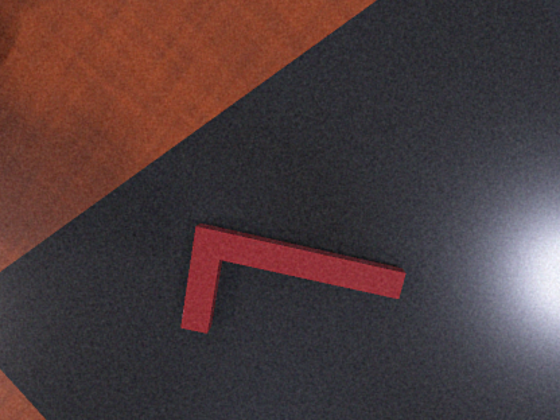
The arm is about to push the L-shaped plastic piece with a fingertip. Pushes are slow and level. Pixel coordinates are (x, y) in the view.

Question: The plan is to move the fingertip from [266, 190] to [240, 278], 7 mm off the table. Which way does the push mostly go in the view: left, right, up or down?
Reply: down

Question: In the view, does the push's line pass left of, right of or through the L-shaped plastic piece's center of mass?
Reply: Left of it

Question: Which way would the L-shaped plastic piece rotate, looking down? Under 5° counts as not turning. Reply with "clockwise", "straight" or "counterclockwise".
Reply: counterclockwise
